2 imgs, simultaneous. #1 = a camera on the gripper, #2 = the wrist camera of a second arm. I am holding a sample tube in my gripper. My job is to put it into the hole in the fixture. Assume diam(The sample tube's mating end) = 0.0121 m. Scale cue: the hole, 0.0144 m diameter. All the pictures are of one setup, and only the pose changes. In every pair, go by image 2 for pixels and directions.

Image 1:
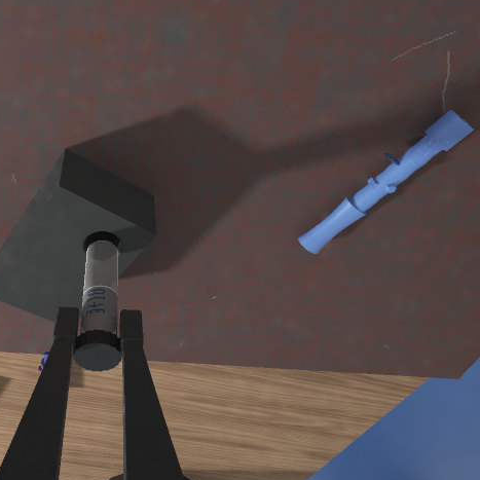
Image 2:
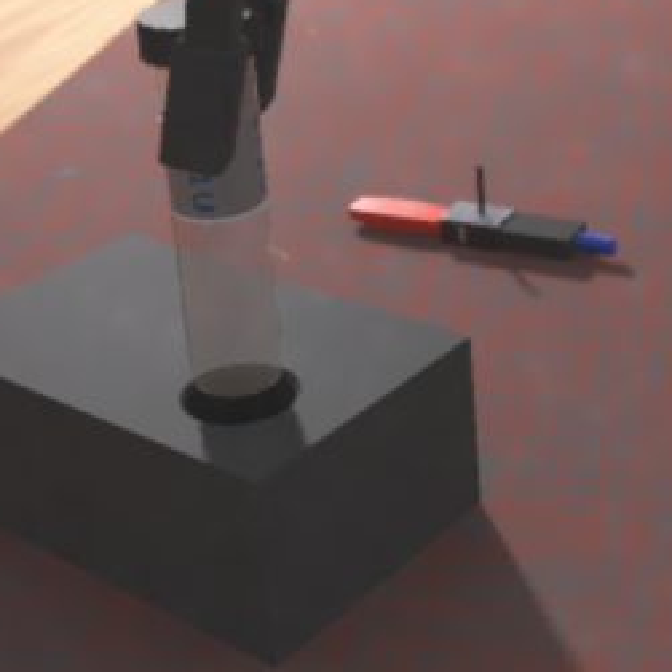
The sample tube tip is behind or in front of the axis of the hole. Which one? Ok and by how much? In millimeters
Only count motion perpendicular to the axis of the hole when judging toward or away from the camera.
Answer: 0.0 mm
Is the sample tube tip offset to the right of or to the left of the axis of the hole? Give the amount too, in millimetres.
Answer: 0.0 mm
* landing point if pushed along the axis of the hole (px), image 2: [240, 393]
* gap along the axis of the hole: 2.5 mm

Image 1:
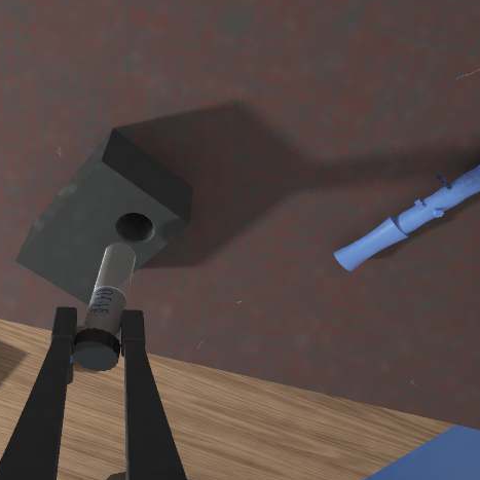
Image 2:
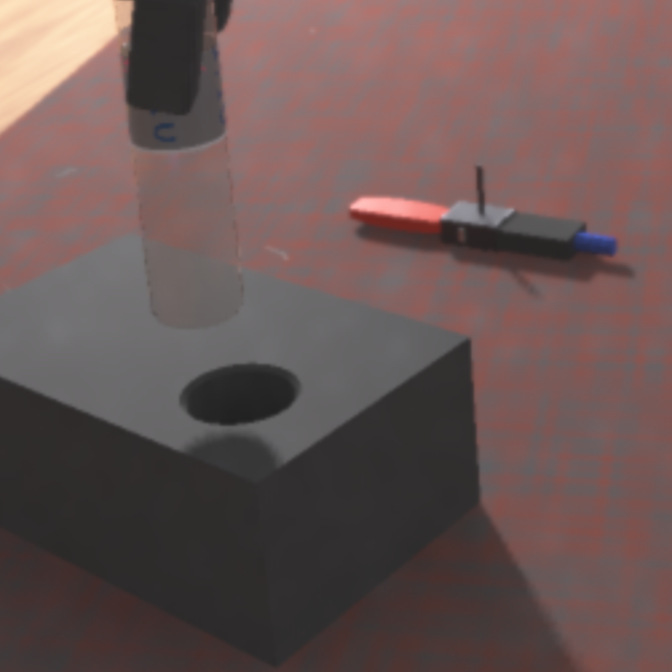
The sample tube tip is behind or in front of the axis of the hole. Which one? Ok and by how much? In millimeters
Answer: behind, 5.1 mm
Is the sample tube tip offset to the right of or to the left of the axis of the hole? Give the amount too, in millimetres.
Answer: left, 4.2 mm
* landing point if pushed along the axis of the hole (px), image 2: [206, 378]
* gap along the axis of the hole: 10.0 mm

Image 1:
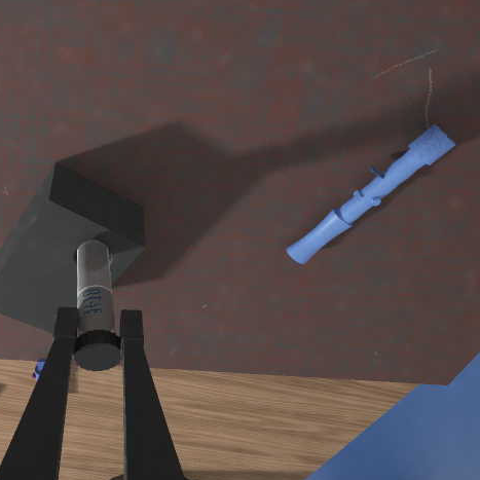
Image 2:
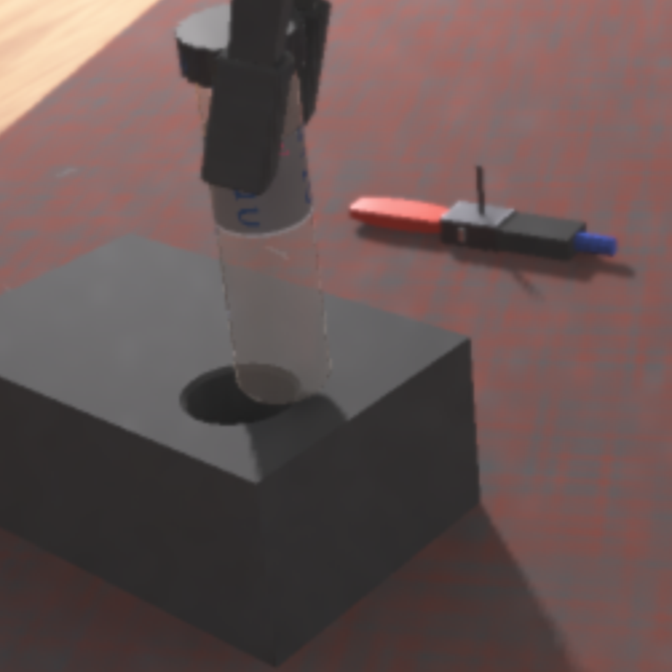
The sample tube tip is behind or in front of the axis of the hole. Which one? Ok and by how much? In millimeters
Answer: in front, 1.6 mm
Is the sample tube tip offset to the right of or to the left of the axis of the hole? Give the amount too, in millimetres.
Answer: right, 5.8 mm
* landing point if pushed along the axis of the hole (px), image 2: [286, 393]
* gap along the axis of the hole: 2.1 mm
